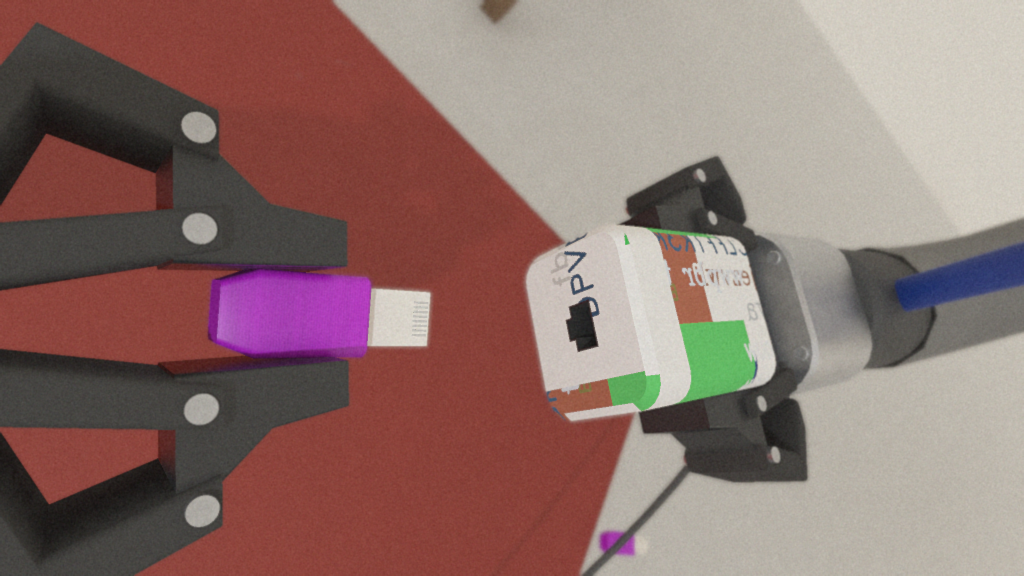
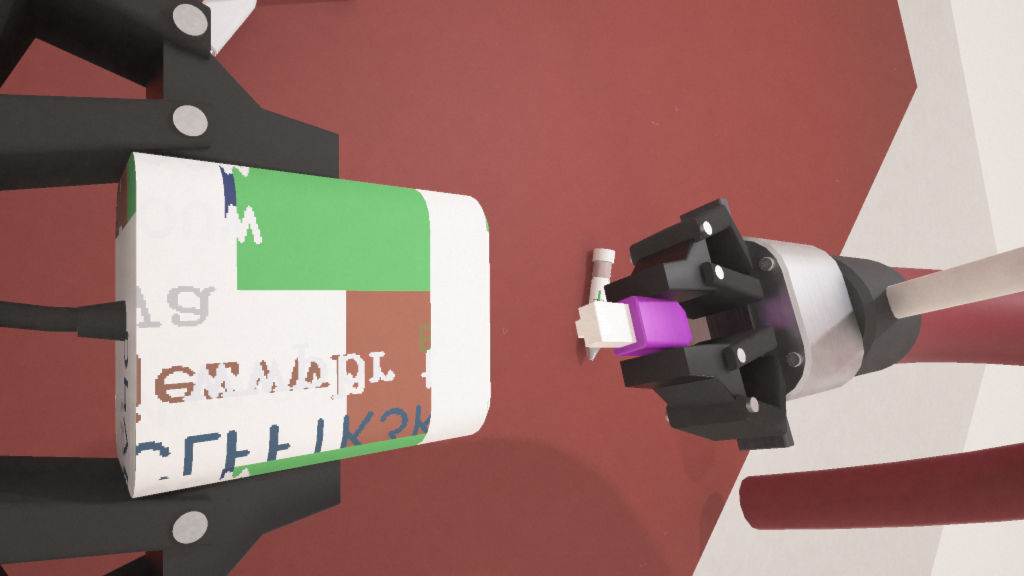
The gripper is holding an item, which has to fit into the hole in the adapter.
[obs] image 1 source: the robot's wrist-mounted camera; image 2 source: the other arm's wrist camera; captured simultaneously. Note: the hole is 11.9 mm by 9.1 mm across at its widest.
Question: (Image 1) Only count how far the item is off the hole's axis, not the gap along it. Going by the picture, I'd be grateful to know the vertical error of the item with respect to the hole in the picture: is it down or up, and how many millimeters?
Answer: Up, 3.8 mm
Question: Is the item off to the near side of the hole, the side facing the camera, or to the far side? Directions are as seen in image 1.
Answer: far
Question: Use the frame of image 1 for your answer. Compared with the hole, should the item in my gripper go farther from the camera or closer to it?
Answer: It should go closer to the camera.
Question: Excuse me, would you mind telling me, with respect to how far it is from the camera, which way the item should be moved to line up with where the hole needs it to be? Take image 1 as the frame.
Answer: Nearer the camera
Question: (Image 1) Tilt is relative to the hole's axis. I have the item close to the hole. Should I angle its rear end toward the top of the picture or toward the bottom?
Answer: Bottom
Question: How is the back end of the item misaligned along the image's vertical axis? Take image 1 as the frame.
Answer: Tilted up
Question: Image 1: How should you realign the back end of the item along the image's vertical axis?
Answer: Tilt it down
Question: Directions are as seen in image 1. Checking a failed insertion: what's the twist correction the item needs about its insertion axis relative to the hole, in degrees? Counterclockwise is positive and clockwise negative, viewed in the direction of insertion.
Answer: 18°
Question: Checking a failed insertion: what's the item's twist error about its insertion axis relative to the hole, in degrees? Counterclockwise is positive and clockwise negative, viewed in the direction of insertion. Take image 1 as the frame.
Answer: -18°
